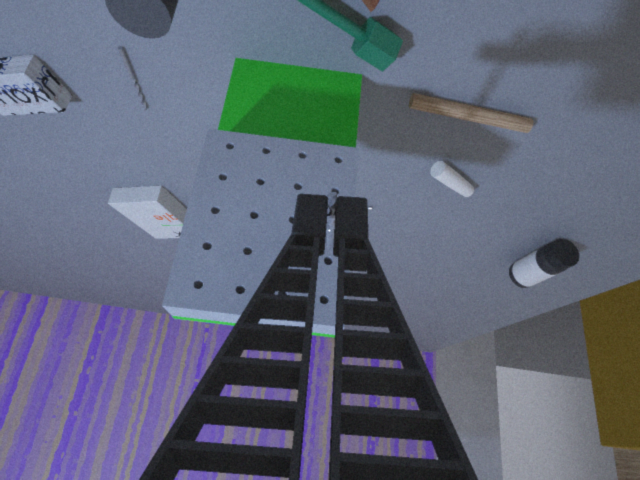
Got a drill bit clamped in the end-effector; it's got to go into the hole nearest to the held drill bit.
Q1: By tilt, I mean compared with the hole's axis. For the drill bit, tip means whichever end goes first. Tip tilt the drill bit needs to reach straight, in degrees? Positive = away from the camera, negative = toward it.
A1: -7°
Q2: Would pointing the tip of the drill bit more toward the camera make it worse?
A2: No
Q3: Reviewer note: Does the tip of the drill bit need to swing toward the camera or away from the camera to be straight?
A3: The tip needs to swing 7° toward the camera.
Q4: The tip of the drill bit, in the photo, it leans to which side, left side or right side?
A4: right
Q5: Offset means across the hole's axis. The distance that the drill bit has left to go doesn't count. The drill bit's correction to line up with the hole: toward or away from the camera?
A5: Toward
